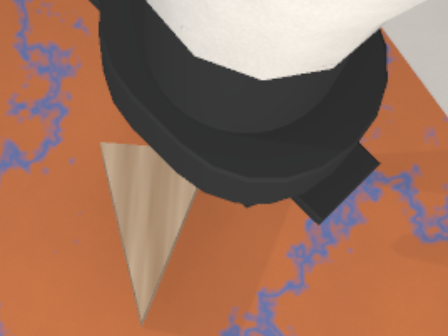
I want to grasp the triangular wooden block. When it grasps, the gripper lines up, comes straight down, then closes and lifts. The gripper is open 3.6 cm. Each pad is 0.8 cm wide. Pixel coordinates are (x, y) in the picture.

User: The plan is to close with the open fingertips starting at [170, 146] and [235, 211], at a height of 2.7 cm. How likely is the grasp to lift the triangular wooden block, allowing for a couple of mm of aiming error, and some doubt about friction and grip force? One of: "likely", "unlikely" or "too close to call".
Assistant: too close to call
